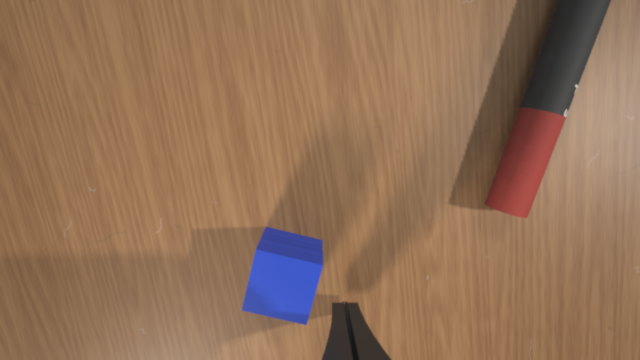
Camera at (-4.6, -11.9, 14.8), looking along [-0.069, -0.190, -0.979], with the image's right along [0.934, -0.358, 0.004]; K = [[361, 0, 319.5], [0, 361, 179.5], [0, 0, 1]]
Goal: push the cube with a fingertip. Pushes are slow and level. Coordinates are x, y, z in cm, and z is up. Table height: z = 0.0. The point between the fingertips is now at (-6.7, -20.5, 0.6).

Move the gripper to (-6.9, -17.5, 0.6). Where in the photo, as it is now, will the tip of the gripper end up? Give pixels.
(317, 252)

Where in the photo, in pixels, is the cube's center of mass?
(284, 272)

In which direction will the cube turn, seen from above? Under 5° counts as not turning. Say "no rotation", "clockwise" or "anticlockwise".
anticlockwise
